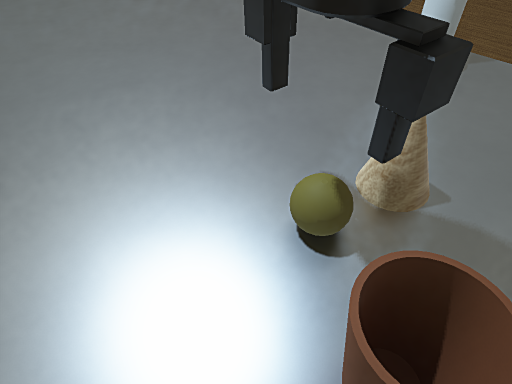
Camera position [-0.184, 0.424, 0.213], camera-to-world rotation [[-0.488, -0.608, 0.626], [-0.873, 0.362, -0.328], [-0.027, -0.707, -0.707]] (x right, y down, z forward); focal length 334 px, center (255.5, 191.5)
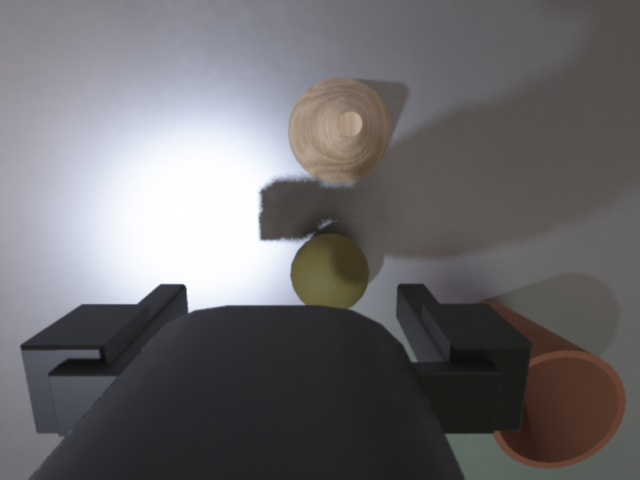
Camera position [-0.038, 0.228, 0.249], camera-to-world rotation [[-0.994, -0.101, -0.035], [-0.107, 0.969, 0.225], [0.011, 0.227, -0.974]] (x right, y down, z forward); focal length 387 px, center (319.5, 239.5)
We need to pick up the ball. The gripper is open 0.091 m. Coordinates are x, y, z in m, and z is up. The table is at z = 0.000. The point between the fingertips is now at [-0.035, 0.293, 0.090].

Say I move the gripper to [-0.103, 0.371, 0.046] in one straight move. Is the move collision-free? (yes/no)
no

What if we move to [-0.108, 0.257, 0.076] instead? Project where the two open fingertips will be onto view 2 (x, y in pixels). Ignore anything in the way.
[362, 230] and [559, 230]

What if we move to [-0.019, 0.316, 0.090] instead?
[152, 344] and [355, 343]

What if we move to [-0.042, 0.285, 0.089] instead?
[207, 285] and [416, 284]

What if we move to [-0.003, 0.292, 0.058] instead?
[146, 269] and [324, 268]

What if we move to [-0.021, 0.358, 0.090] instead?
[156, 426] and [348, 425]

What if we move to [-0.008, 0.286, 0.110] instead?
[99, 297] and [340, 296]

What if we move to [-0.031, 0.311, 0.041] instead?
[207, 296] and [367, 296]

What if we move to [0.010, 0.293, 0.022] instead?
[149, 251] and [300, 251]
